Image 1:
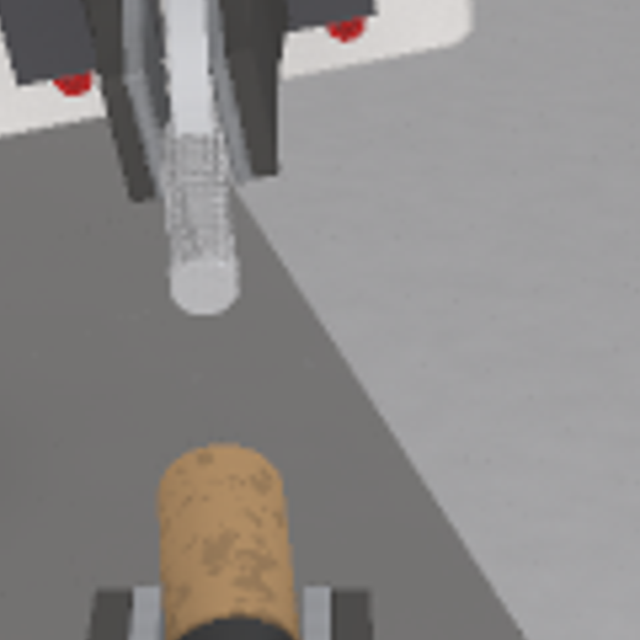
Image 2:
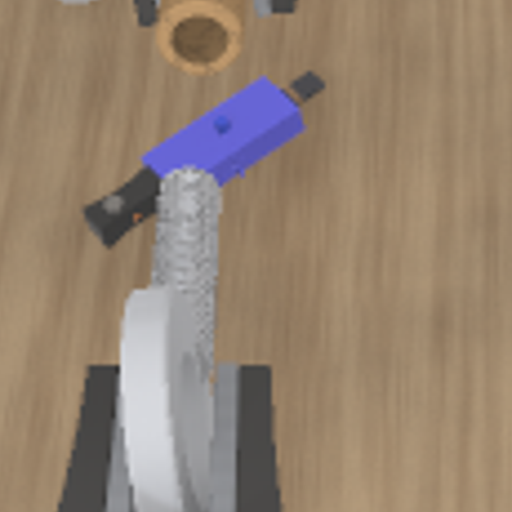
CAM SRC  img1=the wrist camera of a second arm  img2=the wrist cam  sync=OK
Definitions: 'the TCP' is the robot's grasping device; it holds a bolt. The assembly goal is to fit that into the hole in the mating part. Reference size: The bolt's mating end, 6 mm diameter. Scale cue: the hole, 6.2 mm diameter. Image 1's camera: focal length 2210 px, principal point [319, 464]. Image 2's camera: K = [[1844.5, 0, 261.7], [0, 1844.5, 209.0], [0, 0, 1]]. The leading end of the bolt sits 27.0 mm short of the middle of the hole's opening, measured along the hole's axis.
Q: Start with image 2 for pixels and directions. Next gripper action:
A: It's lined up and straight, so push it straight in.
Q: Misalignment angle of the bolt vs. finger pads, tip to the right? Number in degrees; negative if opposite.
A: 0
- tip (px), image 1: [204, 289]
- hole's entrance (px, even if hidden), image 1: [220, 490]
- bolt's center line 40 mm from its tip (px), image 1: [186, 61]
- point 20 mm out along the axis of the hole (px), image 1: [208, 337]
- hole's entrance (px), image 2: [199, 40]
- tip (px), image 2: [190, 190]
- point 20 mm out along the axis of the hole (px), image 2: [192, 148]
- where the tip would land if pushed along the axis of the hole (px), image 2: [199, 40]
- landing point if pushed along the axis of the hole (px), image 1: [220, 490]
